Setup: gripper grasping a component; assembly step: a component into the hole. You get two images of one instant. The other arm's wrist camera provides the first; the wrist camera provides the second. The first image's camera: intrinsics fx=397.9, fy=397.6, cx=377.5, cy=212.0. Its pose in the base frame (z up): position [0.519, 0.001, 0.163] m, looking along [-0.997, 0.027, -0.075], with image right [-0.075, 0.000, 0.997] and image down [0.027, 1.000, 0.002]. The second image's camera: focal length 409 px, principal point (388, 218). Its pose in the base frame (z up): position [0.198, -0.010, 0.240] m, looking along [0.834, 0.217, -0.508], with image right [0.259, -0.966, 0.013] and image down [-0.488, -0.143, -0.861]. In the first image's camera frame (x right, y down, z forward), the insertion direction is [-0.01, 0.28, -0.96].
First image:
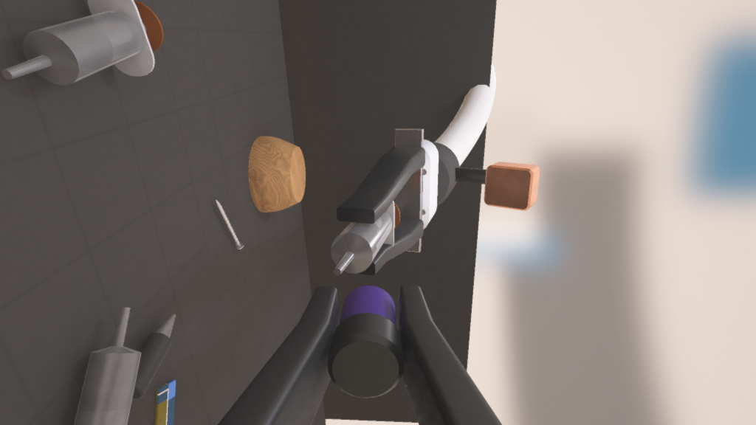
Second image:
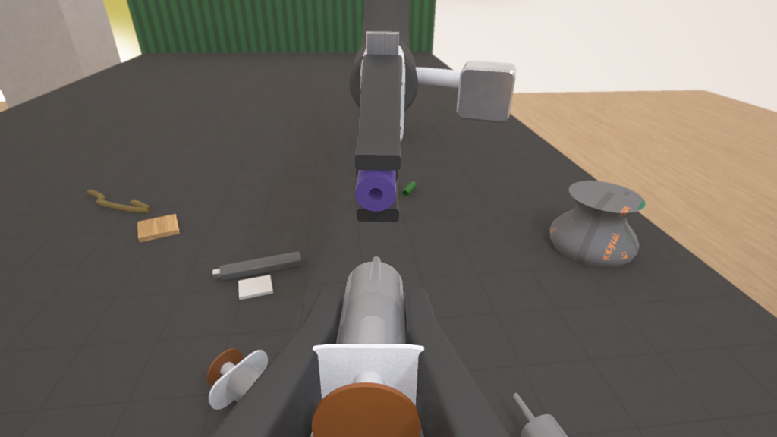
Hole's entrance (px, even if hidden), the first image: (368, 309)
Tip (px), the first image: (337, 272)
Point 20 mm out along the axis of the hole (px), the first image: (370, 285)
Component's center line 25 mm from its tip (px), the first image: (352, 251)
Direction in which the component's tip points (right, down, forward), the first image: [-0.23, 0.28, -0.93]
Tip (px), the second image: (376, 260)
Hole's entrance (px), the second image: (375, 194)
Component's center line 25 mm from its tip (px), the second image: (374, 289)
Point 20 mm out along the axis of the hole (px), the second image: (374, 217)
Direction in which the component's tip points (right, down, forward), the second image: [0.00, -0.37, 0.93]
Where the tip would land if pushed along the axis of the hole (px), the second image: (378, 220)
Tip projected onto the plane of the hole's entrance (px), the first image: (328, 306)
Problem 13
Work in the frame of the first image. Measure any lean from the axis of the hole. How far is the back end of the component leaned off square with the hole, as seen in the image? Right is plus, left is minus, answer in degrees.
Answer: 13°
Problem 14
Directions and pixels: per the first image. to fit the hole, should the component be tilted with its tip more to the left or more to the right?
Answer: right
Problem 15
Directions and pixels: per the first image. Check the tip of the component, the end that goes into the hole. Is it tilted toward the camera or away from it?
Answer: Away from it
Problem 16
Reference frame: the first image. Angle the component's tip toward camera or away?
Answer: toward
